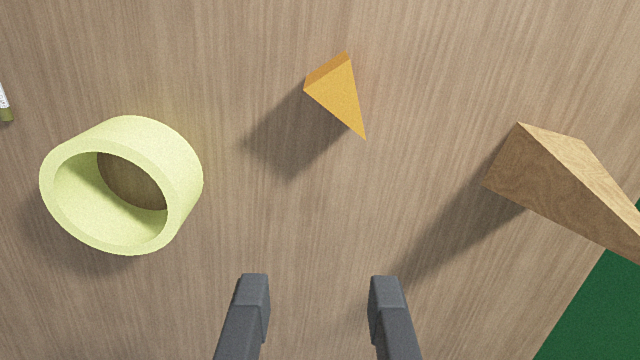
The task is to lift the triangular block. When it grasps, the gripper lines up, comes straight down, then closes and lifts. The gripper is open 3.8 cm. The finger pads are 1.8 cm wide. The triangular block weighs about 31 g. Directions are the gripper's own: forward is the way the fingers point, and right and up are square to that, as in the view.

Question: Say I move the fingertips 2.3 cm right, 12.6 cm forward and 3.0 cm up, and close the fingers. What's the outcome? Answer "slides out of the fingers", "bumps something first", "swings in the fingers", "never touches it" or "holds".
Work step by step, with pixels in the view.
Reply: Open fingertips: [327, 118] and [383, 119]
Their height above the table: 2.3 cm
Way in: clear.
The fingers overlap it by 2.2 cm from their tips.
Width at the pads: 1.8 cm
Once gripped, the pads press on it about 20° from head-on.
Weight: about 31 g
Center of mass: [338, 89], 2.1 cm horizontally from the middle of where it's gripped
The pads can hold that.
Answer: holds

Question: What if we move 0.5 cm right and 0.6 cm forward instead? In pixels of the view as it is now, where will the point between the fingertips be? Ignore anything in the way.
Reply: [331, 281]

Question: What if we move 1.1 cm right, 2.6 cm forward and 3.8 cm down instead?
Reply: [339, 308]

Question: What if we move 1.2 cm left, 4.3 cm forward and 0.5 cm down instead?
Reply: [297, 234]

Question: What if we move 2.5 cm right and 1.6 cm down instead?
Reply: [380, 323]

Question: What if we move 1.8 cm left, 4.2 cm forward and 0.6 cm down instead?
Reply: [283, 237]

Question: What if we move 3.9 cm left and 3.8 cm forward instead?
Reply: [239, 232]

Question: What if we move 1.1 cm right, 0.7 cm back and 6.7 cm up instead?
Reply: [362, 134]

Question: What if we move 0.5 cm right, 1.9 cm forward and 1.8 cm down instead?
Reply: [330, 290]
